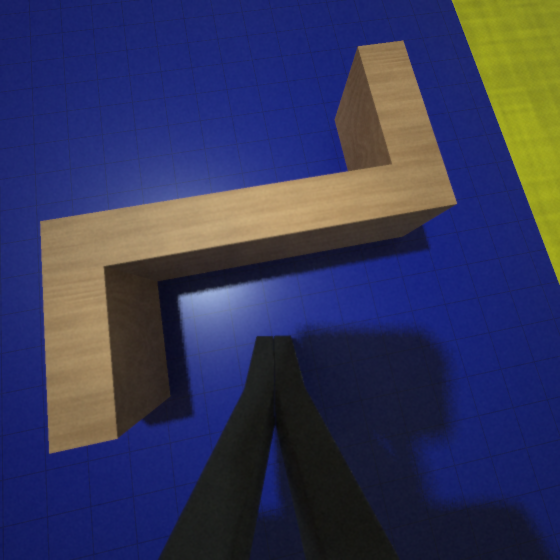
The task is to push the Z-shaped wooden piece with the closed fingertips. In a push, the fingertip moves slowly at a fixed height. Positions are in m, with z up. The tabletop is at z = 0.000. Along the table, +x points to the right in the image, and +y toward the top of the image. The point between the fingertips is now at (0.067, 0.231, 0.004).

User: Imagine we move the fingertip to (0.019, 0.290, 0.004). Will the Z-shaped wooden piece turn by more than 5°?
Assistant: Yes

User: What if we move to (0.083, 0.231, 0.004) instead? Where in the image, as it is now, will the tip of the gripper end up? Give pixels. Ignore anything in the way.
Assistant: (308, 352)

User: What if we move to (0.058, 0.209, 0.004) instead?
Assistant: (251, 405)

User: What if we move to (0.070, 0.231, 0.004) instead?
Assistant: (280, 352)
